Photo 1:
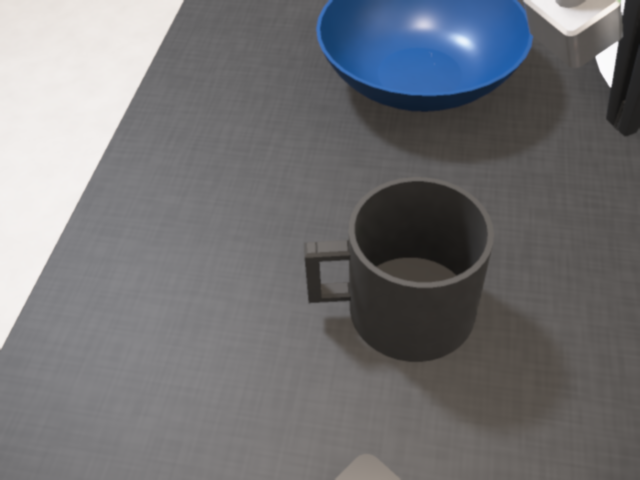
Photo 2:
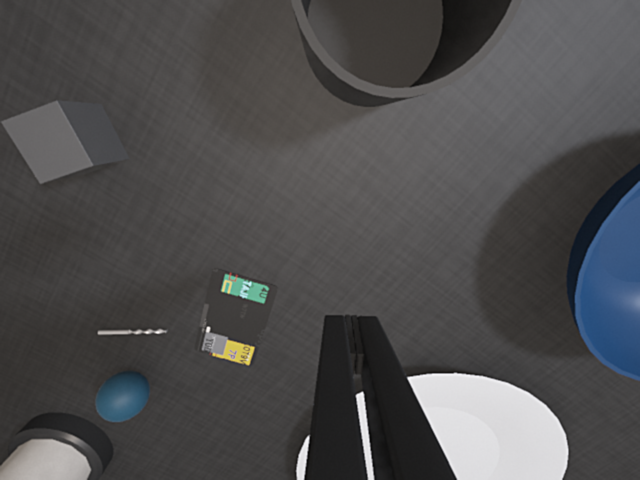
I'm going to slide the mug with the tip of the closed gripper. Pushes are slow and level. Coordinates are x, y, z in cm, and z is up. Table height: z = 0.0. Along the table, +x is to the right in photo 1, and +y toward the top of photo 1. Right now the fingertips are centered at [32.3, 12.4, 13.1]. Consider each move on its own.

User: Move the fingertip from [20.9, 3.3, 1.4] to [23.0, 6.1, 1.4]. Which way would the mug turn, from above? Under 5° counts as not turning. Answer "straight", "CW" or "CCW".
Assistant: CCW

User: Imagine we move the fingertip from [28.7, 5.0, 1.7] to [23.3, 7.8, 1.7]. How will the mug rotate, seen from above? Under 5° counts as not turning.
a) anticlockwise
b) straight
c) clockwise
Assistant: b

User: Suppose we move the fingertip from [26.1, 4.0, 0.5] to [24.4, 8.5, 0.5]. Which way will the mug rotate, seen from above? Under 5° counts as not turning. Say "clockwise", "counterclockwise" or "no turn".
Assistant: counterclockwise

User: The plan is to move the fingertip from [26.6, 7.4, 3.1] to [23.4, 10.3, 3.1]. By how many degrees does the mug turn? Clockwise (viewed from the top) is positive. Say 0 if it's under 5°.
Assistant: -27

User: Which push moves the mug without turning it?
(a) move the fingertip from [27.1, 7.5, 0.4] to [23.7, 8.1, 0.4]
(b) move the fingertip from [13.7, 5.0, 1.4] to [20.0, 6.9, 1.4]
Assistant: (a)

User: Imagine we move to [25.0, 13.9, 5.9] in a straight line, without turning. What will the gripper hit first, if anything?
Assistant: Nothing

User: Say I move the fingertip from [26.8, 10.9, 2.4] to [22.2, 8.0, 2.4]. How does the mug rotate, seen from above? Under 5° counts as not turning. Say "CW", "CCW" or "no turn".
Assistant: CW

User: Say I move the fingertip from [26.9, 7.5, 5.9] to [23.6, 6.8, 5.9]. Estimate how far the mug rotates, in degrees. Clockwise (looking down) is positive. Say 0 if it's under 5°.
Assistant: 14

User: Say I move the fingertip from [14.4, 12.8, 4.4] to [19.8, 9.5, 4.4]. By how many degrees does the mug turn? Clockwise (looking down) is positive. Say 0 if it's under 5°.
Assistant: 0

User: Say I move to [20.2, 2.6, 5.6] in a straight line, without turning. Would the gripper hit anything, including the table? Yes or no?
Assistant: Yes
